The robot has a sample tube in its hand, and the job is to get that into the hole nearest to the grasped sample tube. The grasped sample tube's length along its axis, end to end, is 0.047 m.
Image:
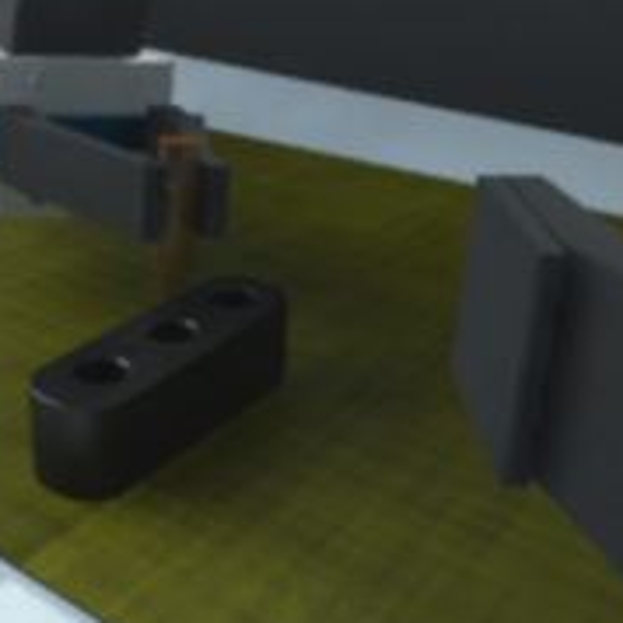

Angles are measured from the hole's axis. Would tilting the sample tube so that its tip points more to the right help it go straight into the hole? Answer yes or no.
yes
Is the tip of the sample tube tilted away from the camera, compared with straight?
No
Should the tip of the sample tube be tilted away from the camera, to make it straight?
Yes
